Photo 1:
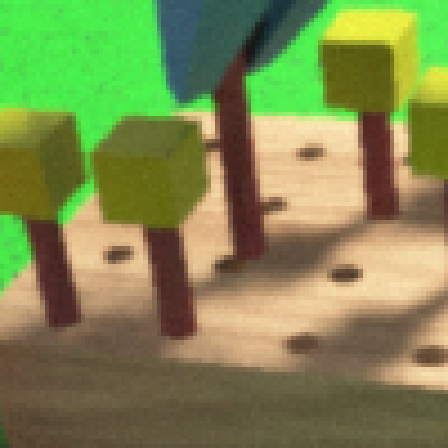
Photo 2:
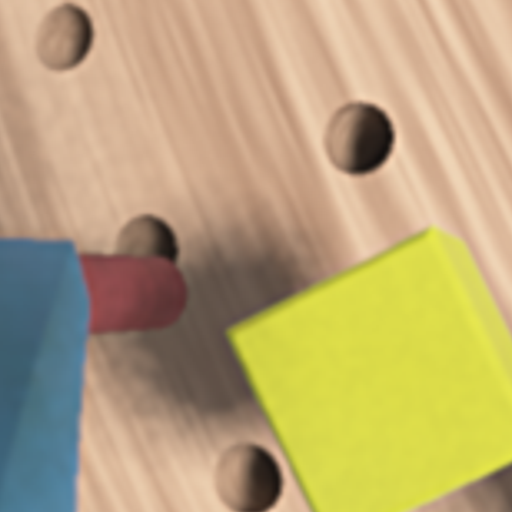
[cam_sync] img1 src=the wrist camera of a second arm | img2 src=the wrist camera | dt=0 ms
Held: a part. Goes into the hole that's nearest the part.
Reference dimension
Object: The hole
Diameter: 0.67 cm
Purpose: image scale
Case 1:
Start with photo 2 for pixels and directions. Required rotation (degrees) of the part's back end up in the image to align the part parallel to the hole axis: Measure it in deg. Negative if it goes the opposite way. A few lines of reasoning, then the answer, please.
Tip at [157, 293]
10 mm back along its center line: [108, 293]
If it were straight, that would be at [110, 287]
The difference has a component of 6.0 px down in the image
At about 12.32 px/mm, that's 6.0 / 12.32 = 0.5 mm
Its back end leans asin(0.5 / 10) = 3° that way, so its tip points up in the image
Answer: 3
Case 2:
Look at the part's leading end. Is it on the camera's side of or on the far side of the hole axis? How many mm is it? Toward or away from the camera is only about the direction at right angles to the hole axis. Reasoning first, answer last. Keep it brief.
Photo 2: tip at [157, 293], hole at [146, 251]
Photo 1: tip at [250, 252], hole at [228, 264]
Let g be the gap along the axis, d the offset away from photo 2's camera, and s the offset downward in photo 2
s ≈ 3.6 mm
In photo 2 it looks -1.6 mm out along the axis: 0.41 g + 0.91 d - 0.04 s = -1.6
In photo 1 it looks 1.5 mm out along the axis: 0.87 g - 0.25 d - 0.42 s = 1.5
Solving: g = 2.7 mm, d = -2.8 mm
Answer: camera's side, 2.8 mm
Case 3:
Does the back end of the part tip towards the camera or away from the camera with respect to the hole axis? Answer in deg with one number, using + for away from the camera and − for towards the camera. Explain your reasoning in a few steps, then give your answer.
If it were straight, the part would be seen about 23° from end-on
It's seen about 24° from end-on
Its back end leans 24 - 23 = 1° away from the camera, so its tip points towards the camera
Answer: 1
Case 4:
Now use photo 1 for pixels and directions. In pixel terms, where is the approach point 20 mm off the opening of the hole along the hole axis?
[213, 166]
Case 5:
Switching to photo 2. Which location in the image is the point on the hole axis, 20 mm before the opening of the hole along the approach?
[45, 231]
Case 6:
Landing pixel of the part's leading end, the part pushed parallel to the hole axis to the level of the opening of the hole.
[168, 294]
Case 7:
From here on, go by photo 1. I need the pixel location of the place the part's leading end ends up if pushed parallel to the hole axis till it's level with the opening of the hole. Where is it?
[252, 265]
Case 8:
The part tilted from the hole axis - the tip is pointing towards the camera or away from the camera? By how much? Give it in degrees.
away, 3°
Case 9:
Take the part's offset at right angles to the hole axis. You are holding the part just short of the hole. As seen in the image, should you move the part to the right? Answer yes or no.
No
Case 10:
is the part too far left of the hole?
no
